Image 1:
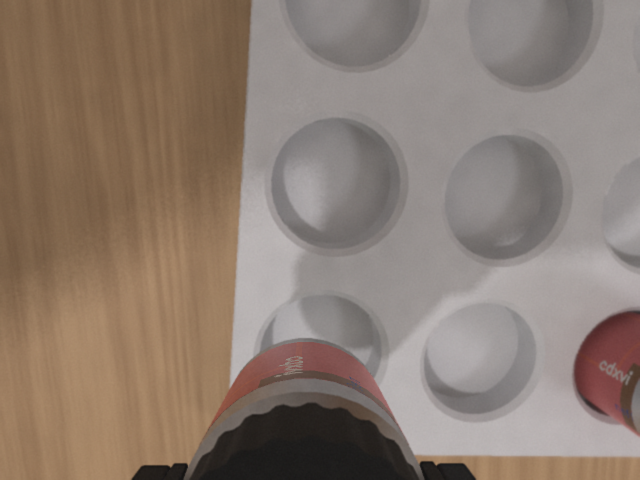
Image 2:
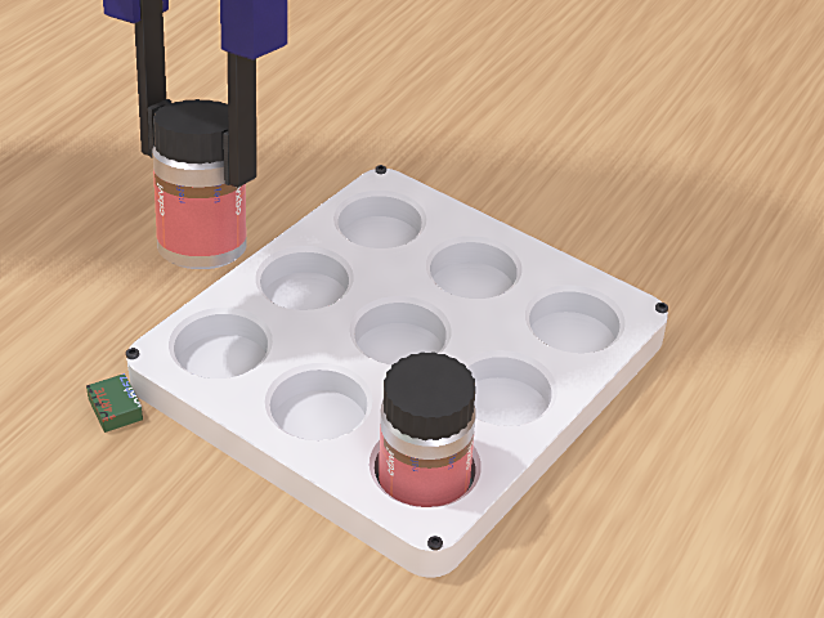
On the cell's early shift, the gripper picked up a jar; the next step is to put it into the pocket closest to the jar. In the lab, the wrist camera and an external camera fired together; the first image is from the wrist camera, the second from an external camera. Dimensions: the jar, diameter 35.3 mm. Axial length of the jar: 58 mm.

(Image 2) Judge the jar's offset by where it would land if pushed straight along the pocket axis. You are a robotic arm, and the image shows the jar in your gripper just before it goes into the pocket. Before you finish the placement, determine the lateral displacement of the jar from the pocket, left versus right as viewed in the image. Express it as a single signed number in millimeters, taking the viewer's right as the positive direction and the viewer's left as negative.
-4.3 mm
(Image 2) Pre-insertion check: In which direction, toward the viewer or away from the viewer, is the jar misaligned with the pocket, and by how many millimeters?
Away from the viewer, 9.3 mm
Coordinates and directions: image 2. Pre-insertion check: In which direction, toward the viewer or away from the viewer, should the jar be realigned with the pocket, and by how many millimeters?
Toward the viewer, 9.3 mm
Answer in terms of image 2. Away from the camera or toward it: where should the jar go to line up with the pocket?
Toward it
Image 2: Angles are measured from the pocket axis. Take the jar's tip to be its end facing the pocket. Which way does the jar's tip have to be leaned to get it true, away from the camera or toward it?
Away
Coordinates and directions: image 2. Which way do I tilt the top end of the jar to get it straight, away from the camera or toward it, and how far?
Toward the camera, 11 degrees
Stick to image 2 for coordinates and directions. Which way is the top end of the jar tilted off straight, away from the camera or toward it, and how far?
Away from the camera, 11 degrees
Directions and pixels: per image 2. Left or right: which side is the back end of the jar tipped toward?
Right
